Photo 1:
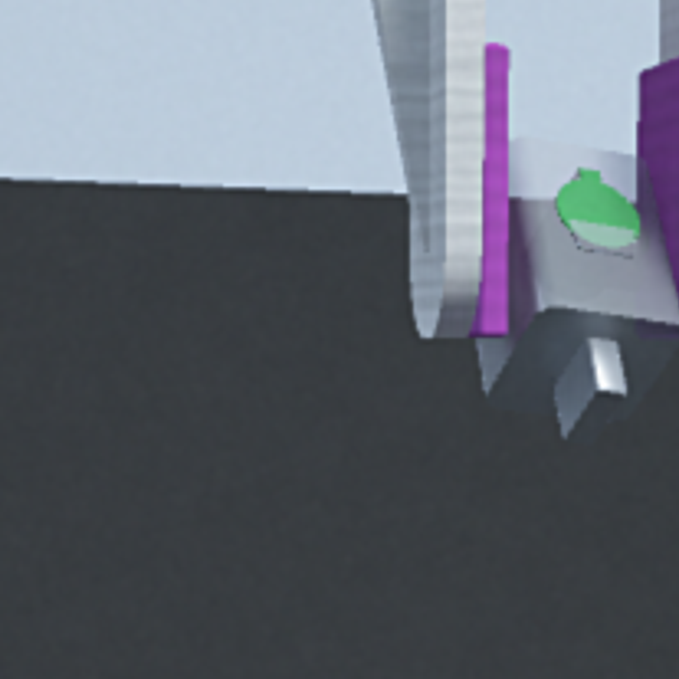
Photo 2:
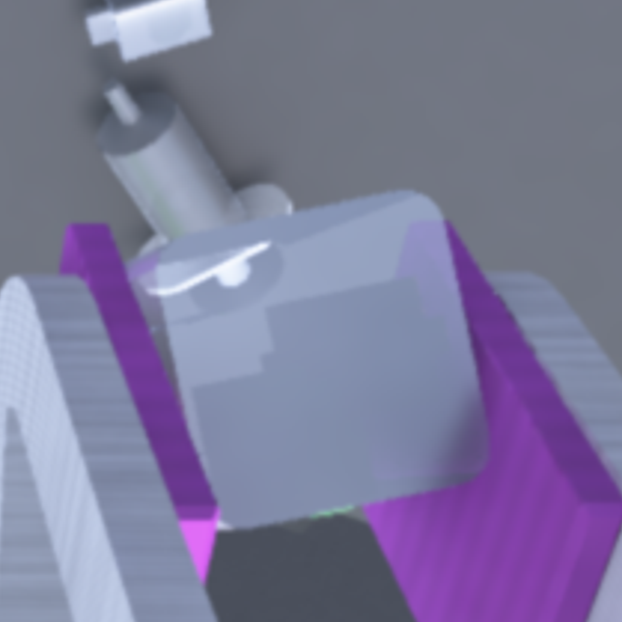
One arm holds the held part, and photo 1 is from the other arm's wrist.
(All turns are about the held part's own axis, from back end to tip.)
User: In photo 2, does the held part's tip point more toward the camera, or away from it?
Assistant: away
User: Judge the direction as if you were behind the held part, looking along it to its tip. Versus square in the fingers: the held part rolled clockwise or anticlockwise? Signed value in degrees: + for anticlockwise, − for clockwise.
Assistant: 11.3
